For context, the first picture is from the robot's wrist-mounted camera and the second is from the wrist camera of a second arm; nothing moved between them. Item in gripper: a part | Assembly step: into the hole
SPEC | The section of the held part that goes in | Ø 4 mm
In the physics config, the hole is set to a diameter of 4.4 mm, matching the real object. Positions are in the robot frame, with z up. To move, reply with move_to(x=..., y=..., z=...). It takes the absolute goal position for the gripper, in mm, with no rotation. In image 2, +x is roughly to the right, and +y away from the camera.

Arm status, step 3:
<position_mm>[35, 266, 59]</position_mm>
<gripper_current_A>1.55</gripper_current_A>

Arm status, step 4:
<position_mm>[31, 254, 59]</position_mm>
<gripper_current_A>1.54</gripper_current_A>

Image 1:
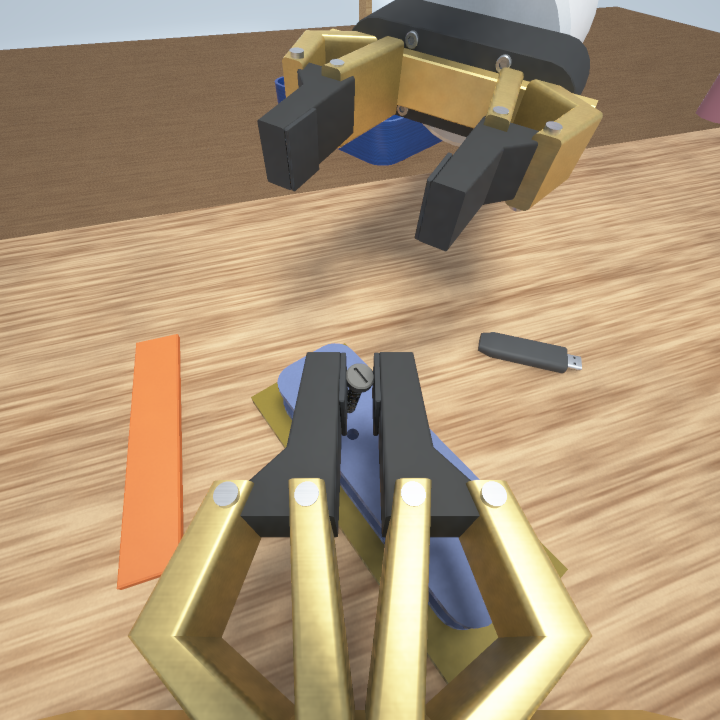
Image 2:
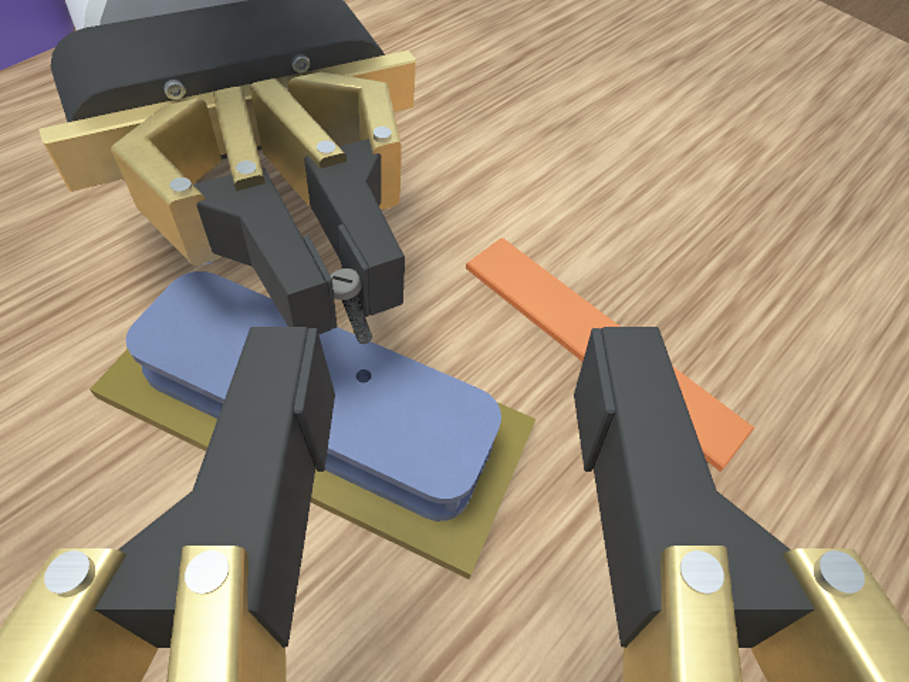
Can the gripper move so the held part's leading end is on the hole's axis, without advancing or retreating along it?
move_to(x=30, y=254, z=59)
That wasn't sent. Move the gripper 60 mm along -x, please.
move_to(x=-29, y=254, z=59)
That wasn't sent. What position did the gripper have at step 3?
[35, 266, 59]
